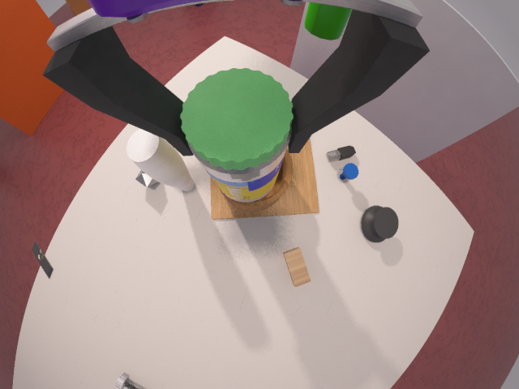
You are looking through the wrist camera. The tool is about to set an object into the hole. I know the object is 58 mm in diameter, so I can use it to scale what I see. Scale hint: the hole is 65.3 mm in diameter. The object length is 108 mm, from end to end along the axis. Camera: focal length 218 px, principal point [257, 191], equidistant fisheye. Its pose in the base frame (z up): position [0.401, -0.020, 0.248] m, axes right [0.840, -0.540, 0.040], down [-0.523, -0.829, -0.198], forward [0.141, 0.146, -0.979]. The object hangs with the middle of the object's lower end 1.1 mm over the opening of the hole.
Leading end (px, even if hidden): [246, 172]
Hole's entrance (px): [253, 166]
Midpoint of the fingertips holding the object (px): [240, 137]
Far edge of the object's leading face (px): [246, 145]
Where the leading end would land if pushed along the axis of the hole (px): [246, 172]
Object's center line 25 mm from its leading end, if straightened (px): [245, 163]

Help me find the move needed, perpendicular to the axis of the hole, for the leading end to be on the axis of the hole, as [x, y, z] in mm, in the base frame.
[9.0, 1.7, 0.0]

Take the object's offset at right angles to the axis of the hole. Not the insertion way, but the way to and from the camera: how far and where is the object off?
6.3 mm too close to the camera

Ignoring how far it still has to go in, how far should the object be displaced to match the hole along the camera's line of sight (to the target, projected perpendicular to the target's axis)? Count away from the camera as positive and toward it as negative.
+6.3 mm

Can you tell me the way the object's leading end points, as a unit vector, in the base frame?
[0.03, -0.02, -1.00]

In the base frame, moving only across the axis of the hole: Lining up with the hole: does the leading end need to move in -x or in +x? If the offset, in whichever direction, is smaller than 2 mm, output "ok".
+x

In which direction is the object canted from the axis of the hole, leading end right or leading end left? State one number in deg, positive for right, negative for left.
2

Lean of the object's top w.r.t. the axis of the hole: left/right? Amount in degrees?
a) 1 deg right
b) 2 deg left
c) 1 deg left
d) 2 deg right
b
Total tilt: 2 deg
